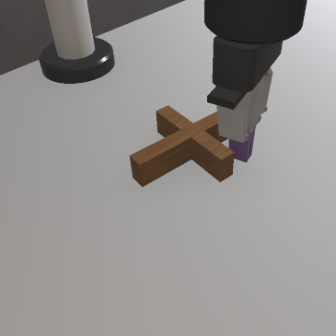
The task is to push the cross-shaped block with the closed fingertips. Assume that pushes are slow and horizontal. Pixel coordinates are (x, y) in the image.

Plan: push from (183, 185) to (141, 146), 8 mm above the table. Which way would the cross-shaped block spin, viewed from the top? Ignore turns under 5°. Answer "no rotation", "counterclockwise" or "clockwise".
clockwise
